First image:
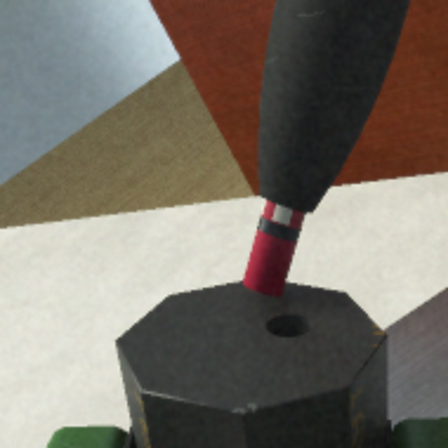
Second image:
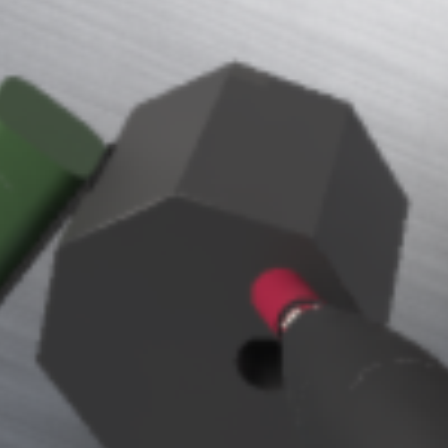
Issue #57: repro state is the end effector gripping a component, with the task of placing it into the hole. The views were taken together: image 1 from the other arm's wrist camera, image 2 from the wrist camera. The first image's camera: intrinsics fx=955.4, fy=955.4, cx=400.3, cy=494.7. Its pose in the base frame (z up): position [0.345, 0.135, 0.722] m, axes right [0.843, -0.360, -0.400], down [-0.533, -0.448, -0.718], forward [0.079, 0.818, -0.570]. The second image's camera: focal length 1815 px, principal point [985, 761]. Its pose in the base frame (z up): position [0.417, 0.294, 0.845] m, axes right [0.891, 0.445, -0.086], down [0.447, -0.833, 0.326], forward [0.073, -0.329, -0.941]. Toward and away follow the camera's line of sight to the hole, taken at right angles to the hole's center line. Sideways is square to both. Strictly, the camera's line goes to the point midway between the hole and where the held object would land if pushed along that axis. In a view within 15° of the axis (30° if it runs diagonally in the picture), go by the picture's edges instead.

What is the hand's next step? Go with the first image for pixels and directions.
Swing the component's rear end 20.3° left and 14.3° to the near side, pivoting on its tip. Move the component 2.8 mm right and 7.3 mm to the near side. Then slide it straight in.

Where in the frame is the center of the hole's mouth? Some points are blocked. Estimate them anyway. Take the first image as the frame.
[289, 325]

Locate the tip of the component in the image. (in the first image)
[262, 289]

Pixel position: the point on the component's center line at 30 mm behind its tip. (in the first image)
[336, 28]

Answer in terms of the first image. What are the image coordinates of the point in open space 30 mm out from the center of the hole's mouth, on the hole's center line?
[269, 47]

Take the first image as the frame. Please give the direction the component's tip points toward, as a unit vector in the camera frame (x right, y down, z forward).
[-0.32, 0.88, 0.35]

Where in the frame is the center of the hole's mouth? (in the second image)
[267, 364]

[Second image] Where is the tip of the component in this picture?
[279, 293]

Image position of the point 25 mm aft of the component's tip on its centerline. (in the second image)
[380, 413]

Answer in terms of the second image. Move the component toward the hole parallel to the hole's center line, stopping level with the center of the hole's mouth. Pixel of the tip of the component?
[280, 288]

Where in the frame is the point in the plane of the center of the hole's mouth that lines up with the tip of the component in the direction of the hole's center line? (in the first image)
[262, 297]

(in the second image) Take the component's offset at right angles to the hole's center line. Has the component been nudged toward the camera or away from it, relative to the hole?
Toward it

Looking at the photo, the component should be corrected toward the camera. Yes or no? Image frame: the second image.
No
